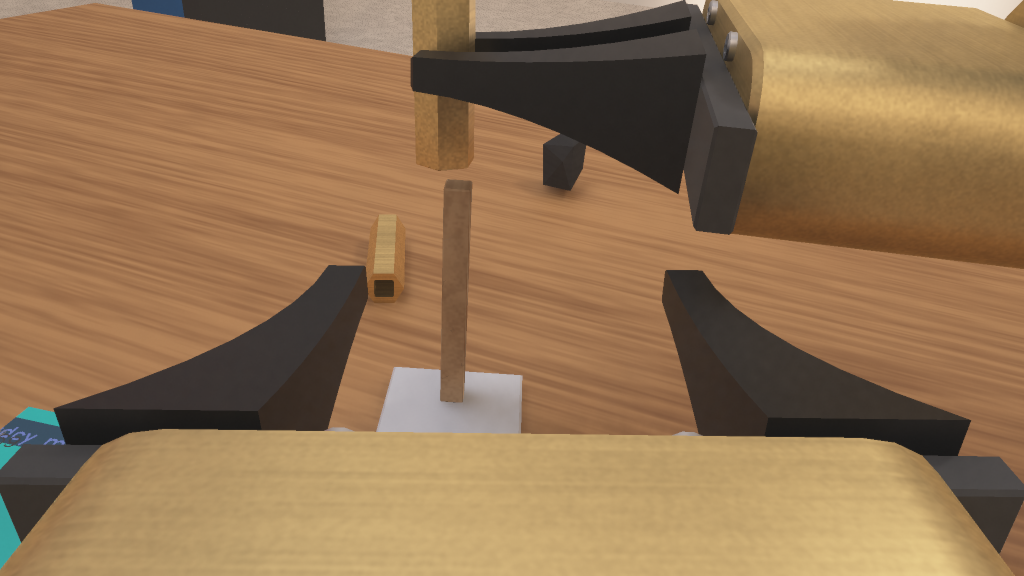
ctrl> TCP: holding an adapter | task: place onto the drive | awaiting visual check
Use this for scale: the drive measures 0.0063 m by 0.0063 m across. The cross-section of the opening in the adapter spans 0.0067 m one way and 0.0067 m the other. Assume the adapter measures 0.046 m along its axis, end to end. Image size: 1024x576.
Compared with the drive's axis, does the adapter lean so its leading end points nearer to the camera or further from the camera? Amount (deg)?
4° nearer
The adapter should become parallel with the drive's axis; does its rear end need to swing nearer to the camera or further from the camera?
Nearer
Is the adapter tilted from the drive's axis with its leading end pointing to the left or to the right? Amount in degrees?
1° right
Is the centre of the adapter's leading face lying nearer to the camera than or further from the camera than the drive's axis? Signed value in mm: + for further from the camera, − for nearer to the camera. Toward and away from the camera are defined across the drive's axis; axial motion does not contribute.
-3.1
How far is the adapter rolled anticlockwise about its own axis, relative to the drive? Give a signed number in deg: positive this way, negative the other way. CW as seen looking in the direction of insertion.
-7
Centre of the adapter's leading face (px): (445, 162)
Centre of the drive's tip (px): (458, 184)
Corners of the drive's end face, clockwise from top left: (446, 178), (472, 180), (470, 190), (443, 188)
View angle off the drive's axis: 67°
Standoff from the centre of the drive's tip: 6.7 mm
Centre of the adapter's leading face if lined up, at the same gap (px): (459, 157)
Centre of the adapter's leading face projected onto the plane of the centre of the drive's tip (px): (444, 189)
